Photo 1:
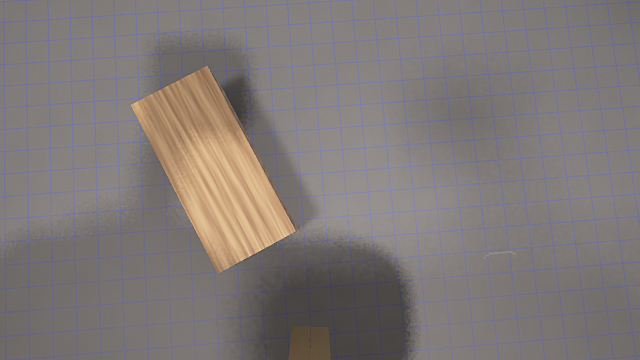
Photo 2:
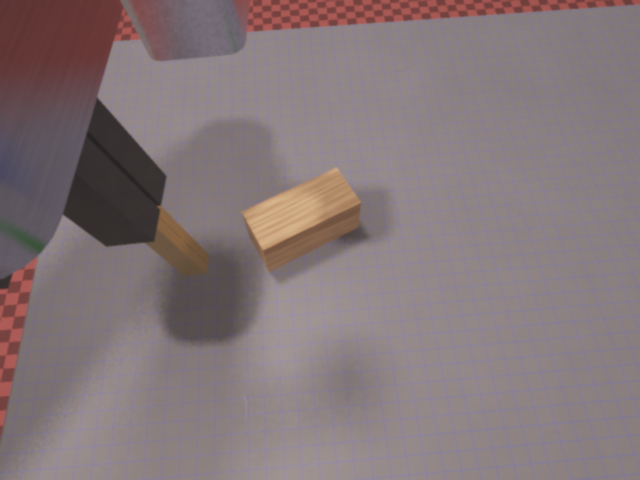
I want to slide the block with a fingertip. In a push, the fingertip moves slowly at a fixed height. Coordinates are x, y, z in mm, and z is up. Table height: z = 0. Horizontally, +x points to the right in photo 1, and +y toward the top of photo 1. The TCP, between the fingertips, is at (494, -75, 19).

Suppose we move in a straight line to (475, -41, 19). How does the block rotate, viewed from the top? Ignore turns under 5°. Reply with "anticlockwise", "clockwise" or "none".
none

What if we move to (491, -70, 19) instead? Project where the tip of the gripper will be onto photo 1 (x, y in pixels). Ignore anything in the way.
(302, 328)
